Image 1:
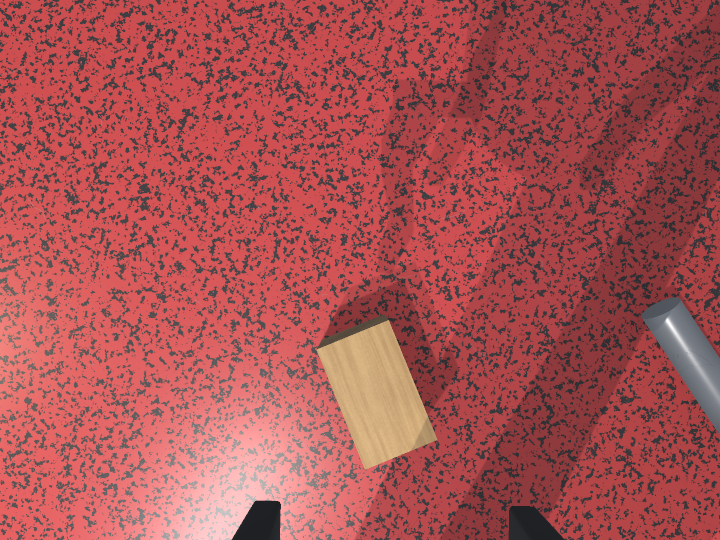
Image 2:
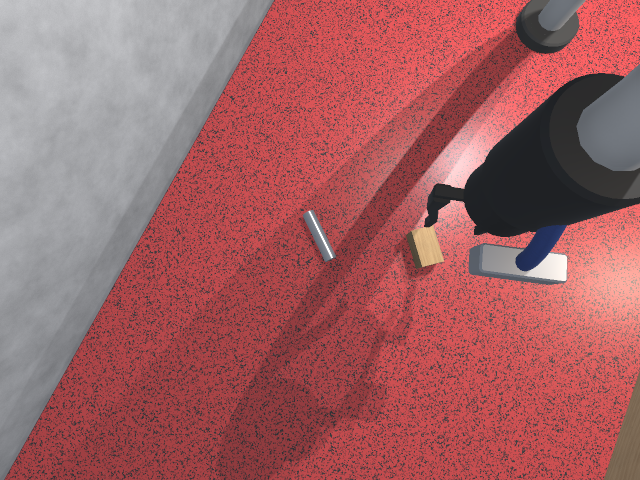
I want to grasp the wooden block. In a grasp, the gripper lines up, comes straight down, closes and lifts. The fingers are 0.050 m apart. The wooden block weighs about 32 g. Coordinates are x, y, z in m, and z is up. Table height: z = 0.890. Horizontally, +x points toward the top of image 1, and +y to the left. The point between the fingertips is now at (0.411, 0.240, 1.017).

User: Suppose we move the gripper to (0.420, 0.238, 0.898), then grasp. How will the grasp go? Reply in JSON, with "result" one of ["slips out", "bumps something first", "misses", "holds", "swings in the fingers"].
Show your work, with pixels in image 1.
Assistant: Open fingertips: (323, 380) and (435, 382)
Their height above the table: 0.008 m
Way in: clear.
The fingers overlap it by 0.025 m from their tips.
Width at the pads: 0.036 m
Once gripped, the pads press on it about 20° from head-on.
Weight: about 32 g
Center of mass: (375, 386), 0.001 m horizontally from the middle of where it's gripped
The pads can hold that.
Answer: {"result": "holds"}

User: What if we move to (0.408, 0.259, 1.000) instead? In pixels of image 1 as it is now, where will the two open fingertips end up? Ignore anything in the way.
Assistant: (214, 506) and (413, 510)

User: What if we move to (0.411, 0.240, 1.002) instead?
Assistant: (289, 495) and (490, 499)
